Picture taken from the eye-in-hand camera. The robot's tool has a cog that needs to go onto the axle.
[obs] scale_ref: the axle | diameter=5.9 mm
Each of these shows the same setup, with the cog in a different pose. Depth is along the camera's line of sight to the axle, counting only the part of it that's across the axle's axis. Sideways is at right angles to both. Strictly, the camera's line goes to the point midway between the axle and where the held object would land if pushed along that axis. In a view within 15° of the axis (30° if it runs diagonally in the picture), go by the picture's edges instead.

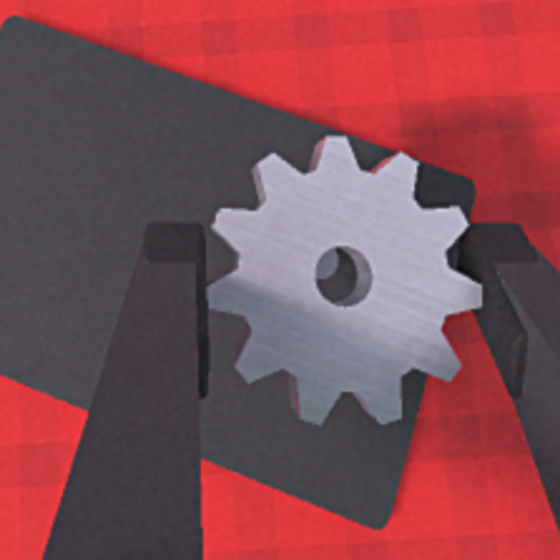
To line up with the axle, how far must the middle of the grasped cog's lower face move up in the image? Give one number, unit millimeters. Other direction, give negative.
2.2

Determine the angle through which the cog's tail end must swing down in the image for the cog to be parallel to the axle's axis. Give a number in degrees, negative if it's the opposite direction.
-1

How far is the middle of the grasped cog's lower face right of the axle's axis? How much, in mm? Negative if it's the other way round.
0.1
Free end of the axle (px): [320, 259]

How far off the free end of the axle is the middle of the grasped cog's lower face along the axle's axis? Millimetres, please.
Unclear when looking along the axis: probably 10 to 28 mm. A look from the side would settle it.

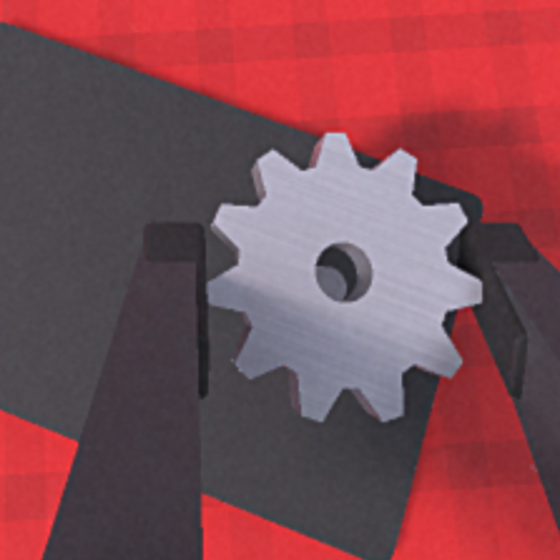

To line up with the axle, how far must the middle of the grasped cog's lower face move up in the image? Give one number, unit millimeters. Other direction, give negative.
-1.9

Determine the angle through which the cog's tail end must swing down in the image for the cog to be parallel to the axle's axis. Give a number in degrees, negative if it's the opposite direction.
2

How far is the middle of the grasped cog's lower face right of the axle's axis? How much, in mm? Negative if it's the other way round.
0.0
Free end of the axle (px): [327, 287]

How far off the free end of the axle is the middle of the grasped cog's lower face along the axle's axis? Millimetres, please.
Unclear when looking along the axis: probably 2 to 19 mm. A look from the side would settle it.

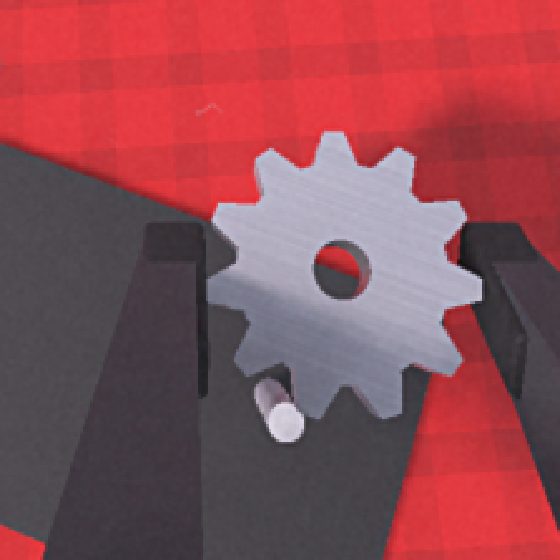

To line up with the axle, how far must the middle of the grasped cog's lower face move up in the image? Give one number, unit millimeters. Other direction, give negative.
-23.2

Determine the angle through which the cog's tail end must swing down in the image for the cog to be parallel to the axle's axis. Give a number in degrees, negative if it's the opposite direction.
3

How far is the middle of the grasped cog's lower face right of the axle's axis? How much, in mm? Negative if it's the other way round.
5.8
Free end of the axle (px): [286, 422]

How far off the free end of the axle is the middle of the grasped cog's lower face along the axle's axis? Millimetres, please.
Unclear when looking along the axis: probably 20 to 39 mm. A look from the side would settle it.

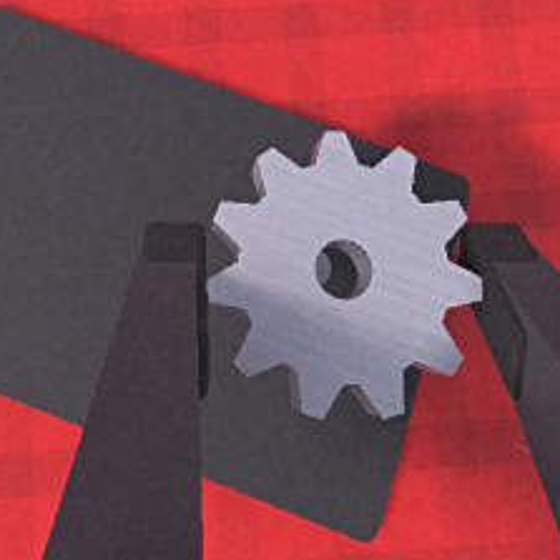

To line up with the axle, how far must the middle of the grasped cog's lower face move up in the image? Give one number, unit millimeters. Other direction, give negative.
0.9

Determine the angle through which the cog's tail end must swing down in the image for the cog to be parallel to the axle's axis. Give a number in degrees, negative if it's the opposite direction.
5

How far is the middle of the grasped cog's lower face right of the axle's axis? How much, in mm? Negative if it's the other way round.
2.4
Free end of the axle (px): [311, 267]

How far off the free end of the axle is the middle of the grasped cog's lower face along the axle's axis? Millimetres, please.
Unclear when looking along the axis: probably 1 to 18 mm. A look from the side would settle it.

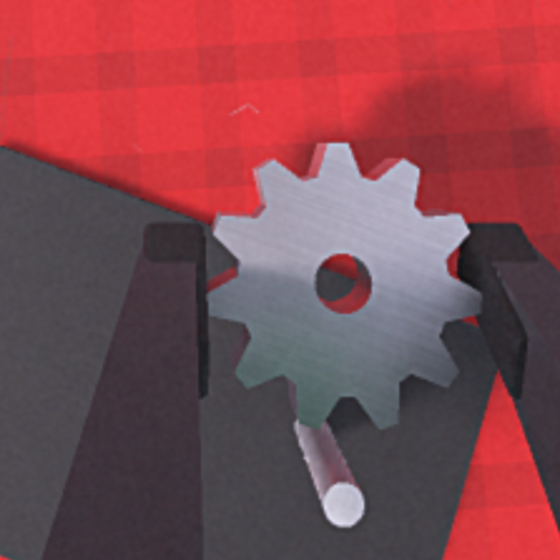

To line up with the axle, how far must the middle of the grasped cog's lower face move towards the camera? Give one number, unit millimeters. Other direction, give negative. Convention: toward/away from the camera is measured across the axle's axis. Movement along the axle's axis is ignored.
-29.0

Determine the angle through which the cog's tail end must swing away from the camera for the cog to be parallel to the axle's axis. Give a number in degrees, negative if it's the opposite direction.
2
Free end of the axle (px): [343, 504]
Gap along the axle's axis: 2.8 mm

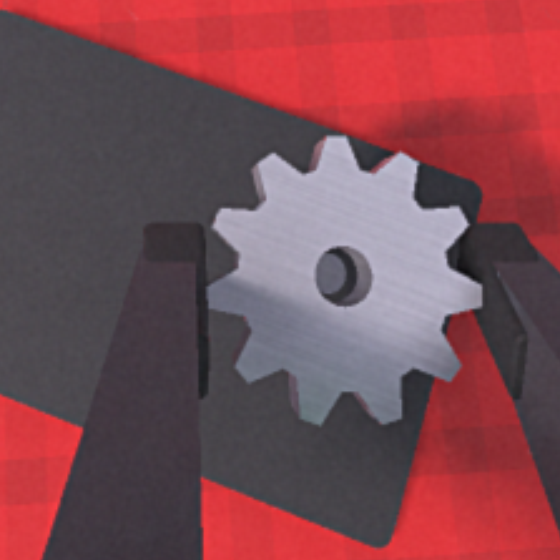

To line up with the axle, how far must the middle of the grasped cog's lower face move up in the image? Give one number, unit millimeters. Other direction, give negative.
0.0

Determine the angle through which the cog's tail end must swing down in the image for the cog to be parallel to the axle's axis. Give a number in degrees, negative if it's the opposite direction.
0

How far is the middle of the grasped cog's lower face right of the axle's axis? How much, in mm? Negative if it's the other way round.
0.0
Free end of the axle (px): [326, 273]

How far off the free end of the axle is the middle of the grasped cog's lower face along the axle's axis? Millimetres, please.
Unclear when looking along the axis: probably 2 to 19 mm. A look from the side would settle it.

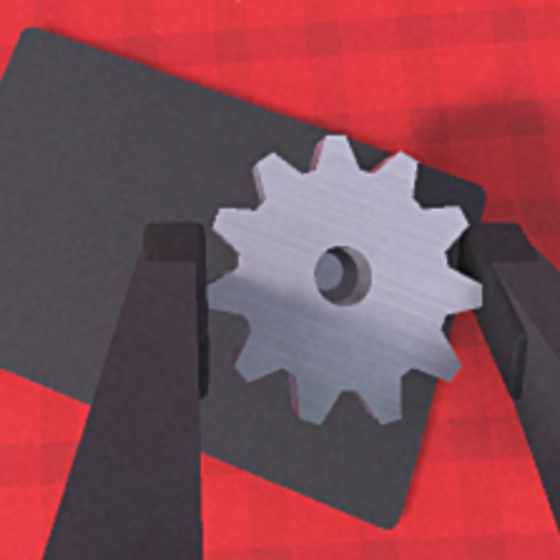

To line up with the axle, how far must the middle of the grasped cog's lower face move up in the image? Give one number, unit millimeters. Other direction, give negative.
0.0

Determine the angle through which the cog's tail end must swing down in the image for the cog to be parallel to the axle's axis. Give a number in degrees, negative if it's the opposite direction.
0

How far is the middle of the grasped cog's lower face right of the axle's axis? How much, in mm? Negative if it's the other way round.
-0.2
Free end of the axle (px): [324, 271]

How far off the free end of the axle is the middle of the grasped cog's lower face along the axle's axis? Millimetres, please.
Unclear when looking along the axis: probably 14 to 33 mm. A look from the side would settle it.

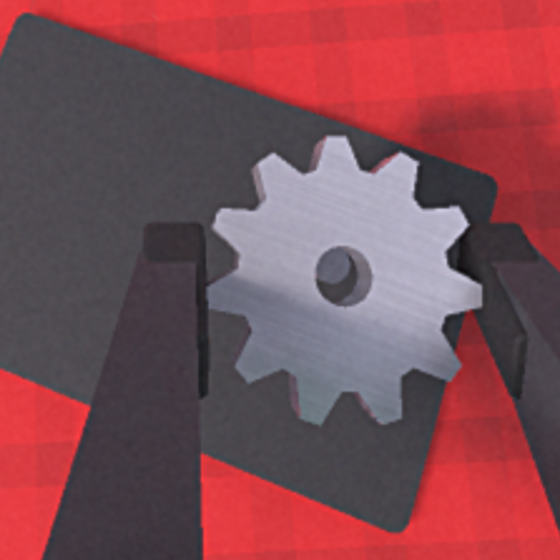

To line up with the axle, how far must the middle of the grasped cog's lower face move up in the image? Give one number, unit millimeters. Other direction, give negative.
1.3

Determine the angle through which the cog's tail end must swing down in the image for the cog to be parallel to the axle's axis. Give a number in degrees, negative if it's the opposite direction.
0

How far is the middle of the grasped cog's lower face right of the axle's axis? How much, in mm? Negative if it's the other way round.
-0.8
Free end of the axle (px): [331, 263]

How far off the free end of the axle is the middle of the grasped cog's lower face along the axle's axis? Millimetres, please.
Unclear when looking along the axis: probably 7 to 24 mm. A look from the side would settle it.
